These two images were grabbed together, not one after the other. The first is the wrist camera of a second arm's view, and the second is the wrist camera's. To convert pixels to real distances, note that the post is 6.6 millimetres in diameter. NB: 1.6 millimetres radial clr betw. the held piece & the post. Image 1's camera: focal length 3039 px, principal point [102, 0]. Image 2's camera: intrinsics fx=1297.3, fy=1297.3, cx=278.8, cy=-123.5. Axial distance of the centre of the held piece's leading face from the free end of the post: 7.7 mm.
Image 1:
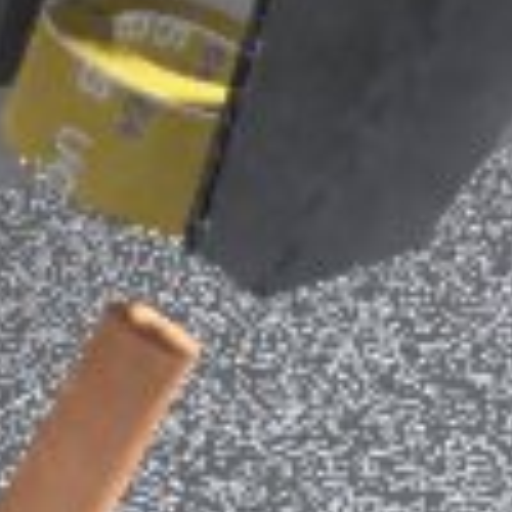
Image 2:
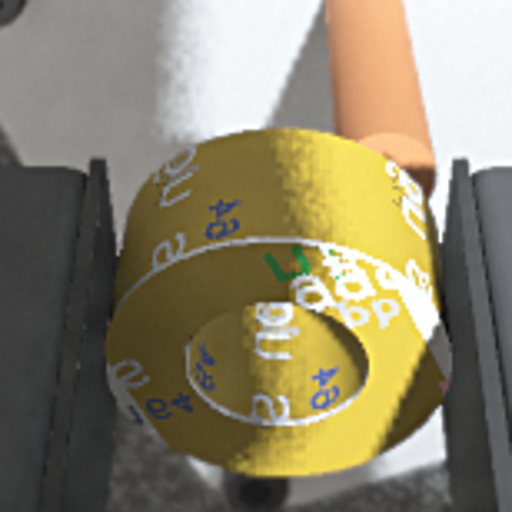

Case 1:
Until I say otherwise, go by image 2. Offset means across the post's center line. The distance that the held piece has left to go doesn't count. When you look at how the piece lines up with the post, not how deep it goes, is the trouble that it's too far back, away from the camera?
No
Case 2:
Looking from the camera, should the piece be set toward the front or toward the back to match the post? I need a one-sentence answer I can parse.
It should be set toward the back.
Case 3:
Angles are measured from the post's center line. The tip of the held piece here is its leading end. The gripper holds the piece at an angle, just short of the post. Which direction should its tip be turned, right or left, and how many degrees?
Left, 2 degrees
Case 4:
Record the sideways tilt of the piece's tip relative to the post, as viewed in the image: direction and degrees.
Right, 2°
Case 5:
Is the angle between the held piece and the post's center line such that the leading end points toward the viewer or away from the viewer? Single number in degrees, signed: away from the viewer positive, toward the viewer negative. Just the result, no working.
-11
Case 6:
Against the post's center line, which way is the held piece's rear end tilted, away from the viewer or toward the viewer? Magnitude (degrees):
away, 11°
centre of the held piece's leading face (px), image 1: [139, 169]
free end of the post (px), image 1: [153, 328]
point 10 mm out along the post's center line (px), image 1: [226, 194]
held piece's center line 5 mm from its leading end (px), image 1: [165, 101]
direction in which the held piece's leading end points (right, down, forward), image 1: [-0.32, 0.88, 0.34]
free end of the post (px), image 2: [387, 177]
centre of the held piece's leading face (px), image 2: [281, 244]
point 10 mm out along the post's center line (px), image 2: [400, 272]
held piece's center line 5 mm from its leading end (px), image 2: [279, 310]
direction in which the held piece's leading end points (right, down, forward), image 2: [0.03, -0.51, 0.86]
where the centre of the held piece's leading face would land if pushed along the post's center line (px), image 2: [281, 173]
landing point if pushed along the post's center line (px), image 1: [84, 270]
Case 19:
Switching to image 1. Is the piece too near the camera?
No
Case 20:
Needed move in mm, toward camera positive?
4.0 mm
